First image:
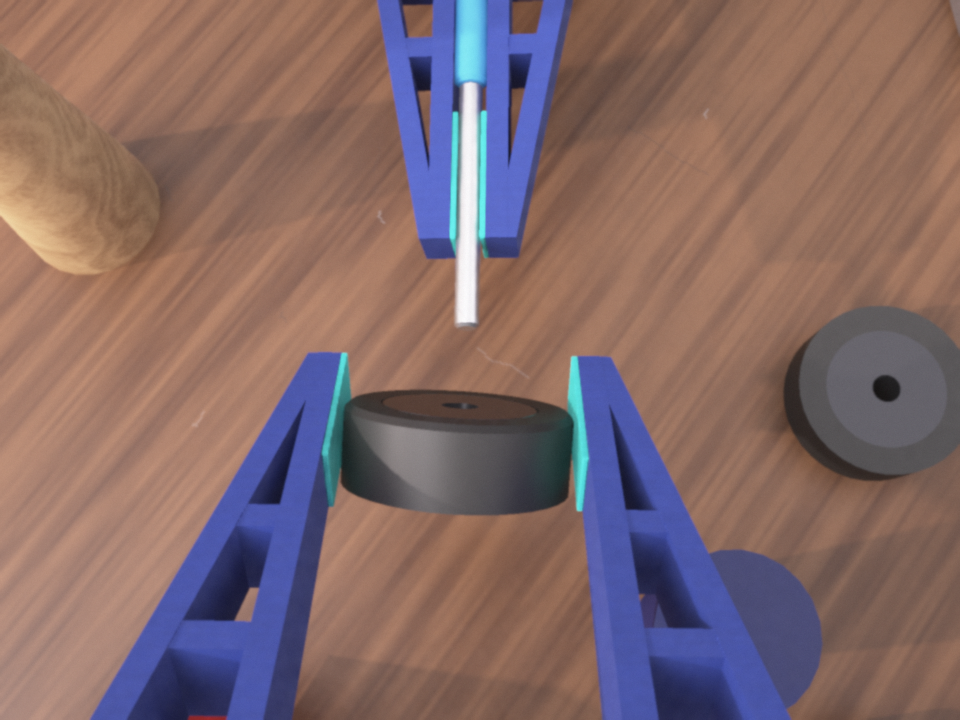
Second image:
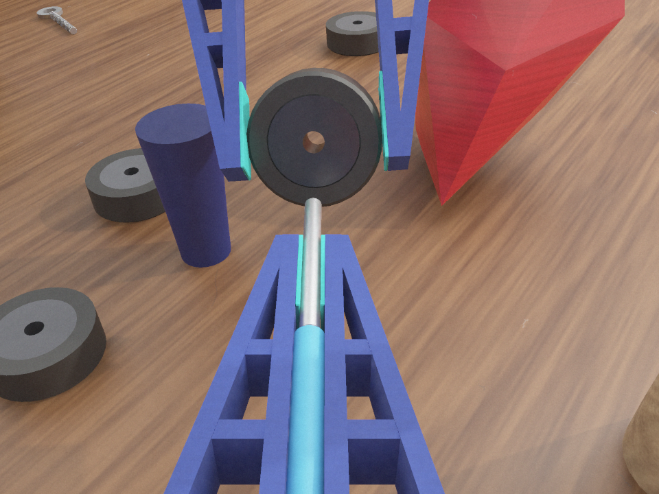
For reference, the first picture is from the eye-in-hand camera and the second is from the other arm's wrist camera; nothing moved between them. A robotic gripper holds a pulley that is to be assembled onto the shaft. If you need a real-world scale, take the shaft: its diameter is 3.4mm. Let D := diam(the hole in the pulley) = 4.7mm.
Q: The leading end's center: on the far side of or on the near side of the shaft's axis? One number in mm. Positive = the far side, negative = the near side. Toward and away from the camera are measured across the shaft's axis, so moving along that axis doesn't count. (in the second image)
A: -7.3

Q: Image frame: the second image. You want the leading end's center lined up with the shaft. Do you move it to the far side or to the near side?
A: Far side

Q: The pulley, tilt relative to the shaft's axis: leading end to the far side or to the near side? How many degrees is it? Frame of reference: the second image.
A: 18.9 deg to the near side

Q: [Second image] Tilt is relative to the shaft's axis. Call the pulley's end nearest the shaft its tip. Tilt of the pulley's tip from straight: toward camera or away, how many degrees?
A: Toward, 18.9°

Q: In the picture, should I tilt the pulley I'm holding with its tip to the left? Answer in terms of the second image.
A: No

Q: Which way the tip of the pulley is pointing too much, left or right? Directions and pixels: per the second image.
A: It points too much to the left.

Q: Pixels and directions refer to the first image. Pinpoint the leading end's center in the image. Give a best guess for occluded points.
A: (459, 405)

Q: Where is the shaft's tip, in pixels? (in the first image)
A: (466, 328)

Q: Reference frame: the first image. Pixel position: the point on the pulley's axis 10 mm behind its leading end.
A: (455, 483)

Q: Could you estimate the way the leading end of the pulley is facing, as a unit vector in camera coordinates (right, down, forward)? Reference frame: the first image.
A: [0.06, -0.99, -0.11]

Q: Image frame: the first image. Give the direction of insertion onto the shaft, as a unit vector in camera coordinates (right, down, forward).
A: [0.02, -0.97, 0.23]

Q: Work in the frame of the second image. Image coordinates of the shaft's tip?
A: (313, 203)

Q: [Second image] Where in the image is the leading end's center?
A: (313, 142)

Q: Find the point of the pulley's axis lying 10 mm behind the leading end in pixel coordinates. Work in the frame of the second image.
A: (317, 134)

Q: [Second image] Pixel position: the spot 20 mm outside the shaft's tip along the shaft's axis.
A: (314, 153)

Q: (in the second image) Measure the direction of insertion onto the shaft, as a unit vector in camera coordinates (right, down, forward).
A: [0.00, 0.63, -0.78]

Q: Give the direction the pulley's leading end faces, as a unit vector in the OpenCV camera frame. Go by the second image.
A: [-0.08, 0.34, -0.94]

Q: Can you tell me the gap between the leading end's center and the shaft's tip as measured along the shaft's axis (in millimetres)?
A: 12.1

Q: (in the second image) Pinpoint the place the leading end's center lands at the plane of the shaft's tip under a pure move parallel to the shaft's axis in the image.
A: (312, 173)

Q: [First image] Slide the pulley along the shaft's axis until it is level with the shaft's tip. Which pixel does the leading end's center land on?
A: (461, 313)

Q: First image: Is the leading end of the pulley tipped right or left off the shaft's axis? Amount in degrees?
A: 2.5 deg right

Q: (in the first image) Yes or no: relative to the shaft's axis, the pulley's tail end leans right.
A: No

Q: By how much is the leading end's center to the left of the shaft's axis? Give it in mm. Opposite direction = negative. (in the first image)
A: 0.7

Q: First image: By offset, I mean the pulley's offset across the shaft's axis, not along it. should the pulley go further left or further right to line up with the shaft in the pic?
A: further right
